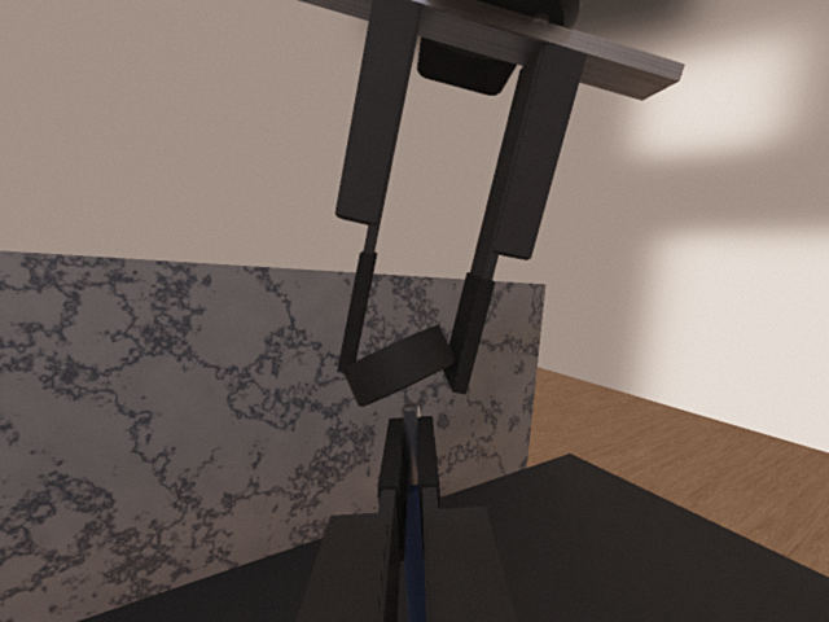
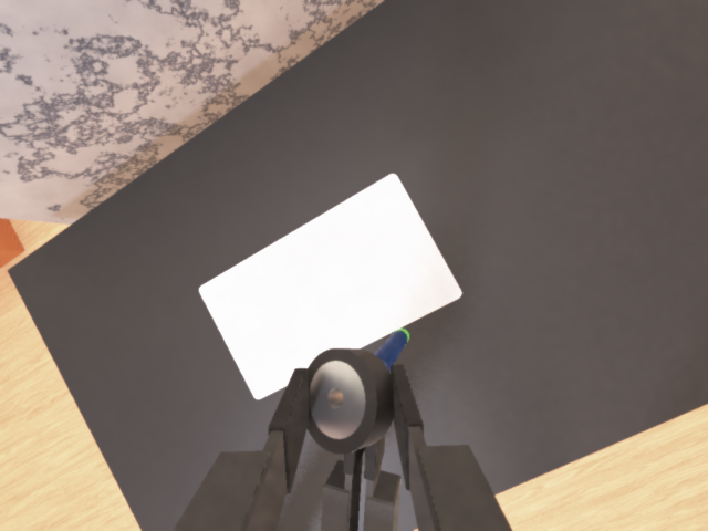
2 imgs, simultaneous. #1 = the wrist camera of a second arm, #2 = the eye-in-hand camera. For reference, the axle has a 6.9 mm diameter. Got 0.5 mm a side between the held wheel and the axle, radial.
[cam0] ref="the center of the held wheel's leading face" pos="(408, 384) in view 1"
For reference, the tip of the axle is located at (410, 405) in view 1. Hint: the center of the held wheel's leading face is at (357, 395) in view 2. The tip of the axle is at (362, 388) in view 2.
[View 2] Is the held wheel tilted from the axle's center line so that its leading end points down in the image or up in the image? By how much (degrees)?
12 degrees down

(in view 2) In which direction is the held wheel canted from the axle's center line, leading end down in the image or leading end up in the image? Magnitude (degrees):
12 degrees down

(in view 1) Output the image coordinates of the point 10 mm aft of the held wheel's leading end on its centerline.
(397, 359)

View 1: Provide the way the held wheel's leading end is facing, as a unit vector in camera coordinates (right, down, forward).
[0.43, 0.90, -0.11]

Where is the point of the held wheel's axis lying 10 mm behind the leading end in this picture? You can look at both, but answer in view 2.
(343, 397)

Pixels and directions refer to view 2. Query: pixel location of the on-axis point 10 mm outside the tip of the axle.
(356, 396)

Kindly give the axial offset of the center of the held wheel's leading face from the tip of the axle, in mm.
8.3

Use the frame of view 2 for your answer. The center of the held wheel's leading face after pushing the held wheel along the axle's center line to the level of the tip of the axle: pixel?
(362, 388)

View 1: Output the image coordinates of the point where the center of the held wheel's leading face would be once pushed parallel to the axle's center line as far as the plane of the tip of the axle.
(409, 405)
